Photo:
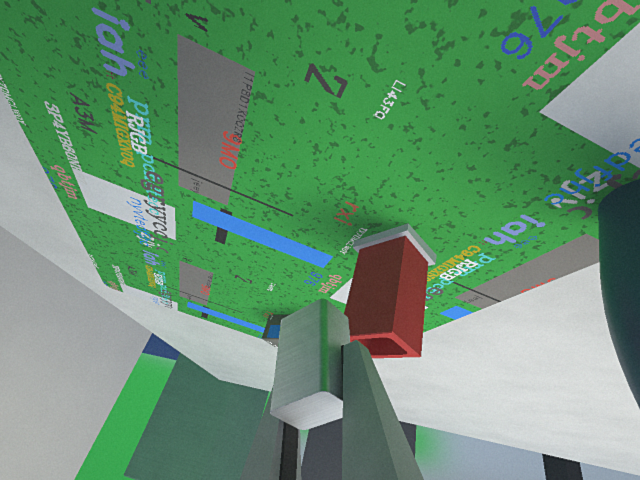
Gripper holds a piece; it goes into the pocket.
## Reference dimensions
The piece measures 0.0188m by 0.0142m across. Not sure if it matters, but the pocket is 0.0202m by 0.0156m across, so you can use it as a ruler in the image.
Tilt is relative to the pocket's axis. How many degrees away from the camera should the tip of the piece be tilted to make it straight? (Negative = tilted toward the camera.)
-14°
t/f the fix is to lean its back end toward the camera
false
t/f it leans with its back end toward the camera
true
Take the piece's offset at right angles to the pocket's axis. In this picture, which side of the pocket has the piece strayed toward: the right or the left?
It has strayed toward the left.
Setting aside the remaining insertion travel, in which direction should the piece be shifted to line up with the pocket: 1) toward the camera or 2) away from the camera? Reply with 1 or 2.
2
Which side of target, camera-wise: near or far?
Near.
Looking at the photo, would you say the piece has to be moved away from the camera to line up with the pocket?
Yes
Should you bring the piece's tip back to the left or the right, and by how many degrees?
The right, 15°
